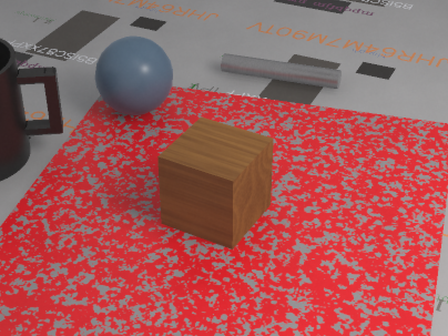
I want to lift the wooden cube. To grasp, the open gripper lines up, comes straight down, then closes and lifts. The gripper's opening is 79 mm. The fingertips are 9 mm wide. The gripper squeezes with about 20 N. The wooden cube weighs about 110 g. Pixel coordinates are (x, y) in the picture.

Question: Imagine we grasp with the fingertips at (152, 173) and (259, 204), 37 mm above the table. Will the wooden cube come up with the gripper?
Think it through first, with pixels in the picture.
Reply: Way in: clear.
The fingers overlap it by 19 mm from their tips.
Width at the pads: 55 mm
Once gripped, the pads press on it head-on.
Weight: about 110 g
Center of mass: (216, 181), 21 mm horizontally from the middle of where it's gripped
The pads can hold that.
Answer: Yes.
